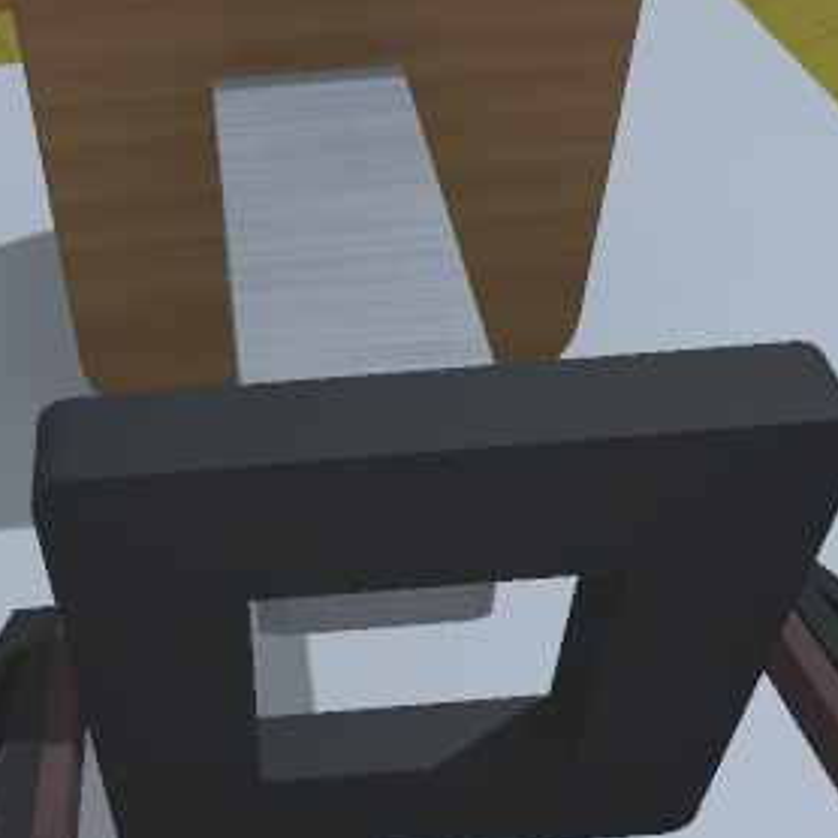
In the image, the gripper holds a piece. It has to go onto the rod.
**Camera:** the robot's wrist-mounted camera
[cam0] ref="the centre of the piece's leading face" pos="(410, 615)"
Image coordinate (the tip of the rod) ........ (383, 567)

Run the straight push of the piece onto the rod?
Yes. It's lined up and straight, so guide it straight on.
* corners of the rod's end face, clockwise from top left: (281, 507), (493, 490), (473, 620), (286, 635)
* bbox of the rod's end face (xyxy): [281, 490, 493, 635]
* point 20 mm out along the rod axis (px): (428, 815)
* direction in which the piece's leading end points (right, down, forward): [-0.06, -0.75, 0.66]
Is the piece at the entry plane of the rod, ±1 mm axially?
no
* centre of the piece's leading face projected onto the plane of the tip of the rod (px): (400, 561)
